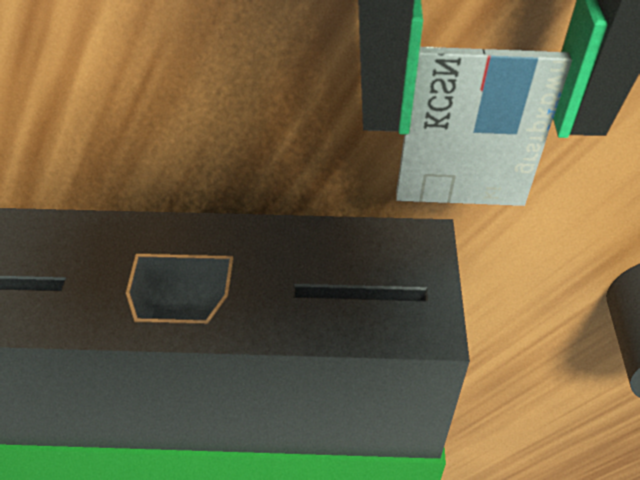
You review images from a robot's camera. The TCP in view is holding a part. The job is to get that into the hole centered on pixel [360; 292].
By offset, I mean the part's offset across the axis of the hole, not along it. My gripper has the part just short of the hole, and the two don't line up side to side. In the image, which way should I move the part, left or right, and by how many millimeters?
Left, 15.9 mm
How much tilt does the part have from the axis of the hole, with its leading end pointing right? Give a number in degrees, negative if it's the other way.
-1
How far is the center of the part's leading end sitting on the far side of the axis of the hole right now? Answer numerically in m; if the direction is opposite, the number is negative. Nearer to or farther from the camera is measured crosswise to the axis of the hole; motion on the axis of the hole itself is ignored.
0.0173
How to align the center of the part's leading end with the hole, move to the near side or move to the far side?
Near side
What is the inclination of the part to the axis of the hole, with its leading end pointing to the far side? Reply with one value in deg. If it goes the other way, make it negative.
-2
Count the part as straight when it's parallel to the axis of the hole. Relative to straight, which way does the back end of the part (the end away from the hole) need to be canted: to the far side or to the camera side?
Camera side
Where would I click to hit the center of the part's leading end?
[459, 200]
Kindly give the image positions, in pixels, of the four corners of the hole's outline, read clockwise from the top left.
[295, 285], [425, 288], [426, 300], [294, 296]
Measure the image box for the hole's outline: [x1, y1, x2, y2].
[294, 285, 426, 300]
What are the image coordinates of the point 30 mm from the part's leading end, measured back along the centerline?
[491, 63]
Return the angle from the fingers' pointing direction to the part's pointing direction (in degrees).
2°
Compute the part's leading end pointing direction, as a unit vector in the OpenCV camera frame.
[-0.02, 0.68, 0.73]
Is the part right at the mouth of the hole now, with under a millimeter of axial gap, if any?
No
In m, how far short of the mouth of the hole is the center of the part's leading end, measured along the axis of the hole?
0.0104 m
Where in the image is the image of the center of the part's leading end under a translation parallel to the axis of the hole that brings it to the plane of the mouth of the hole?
[452, 236]
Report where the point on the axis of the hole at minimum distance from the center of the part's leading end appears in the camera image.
[362, 257]
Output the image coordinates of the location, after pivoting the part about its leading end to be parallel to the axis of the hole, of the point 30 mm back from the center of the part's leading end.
[488, 67]
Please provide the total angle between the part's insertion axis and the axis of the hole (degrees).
2°
